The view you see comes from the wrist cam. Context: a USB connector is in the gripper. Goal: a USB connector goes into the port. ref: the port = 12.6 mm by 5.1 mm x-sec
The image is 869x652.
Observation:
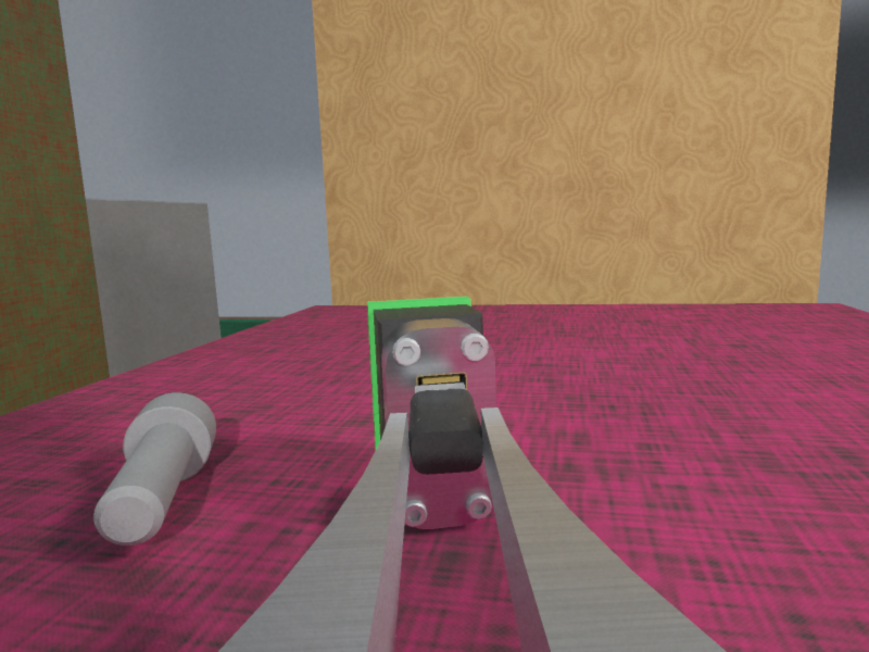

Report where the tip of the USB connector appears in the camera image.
(439, 392)
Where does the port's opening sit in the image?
(441, 384)
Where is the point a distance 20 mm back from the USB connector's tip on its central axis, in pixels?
(443, 419)
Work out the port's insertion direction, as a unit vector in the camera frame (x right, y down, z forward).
[-0.16, -0.17, 0.97]
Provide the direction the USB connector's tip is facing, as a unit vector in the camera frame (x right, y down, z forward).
[-0.02, -0.17, 0.99]
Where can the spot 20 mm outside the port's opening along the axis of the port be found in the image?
(457, 408)
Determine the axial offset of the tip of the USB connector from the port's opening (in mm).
6.3
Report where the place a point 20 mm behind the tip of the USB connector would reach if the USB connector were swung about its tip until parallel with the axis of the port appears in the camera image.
(455, 418)
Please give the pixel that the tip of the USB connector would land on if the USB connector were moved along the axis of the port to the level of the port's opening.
(435, 386)
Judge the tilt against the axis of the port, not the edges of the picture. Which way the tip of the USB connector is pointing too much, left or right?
It points too much to the right.
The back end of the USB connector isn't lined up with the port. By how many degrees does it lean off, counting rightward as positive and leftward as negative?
-8°
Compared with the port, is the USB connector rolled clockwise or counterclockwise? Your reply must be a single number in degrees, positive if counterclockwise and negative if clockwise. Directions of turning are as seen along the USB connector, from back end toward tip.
1
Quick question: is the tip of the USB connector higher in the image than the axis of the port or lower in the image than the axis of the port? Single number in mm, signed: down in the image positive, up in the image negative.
0.3
